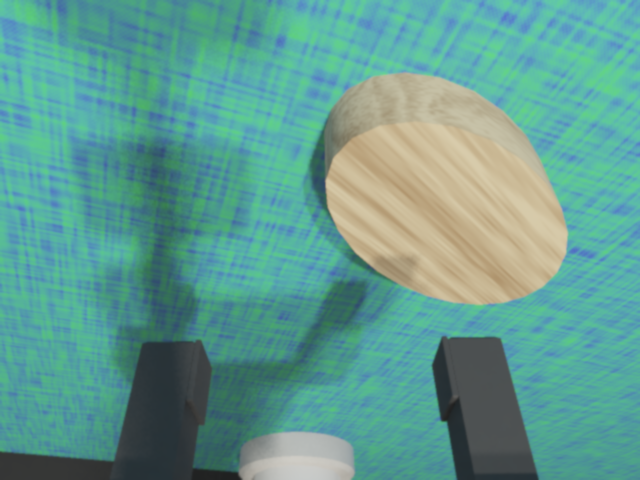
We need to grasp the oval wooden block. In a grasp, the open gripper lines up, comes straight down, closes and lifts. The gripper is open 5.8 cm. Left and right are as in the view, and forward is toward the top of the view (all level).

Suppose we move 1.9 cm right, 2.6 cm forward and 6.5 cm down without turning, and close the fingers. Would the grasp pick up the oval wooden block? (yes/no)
no

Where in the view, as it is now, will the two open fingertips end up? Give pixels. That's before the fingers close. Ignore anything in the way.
[286, 113] and [481, 111]

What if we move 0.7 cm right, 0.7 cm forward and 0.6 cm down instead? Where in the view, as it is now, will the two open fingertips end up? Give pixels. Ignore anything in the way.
[234, 319] and [467, 316]

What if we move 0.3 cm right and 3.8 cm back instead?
[238, 410] and [425, 408]

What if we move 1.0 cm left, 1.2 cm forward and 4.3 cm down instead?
[184, 200] and [384, 197]

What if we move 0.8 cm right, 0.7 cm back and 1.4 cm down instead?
[246, 318] and [451, 315]
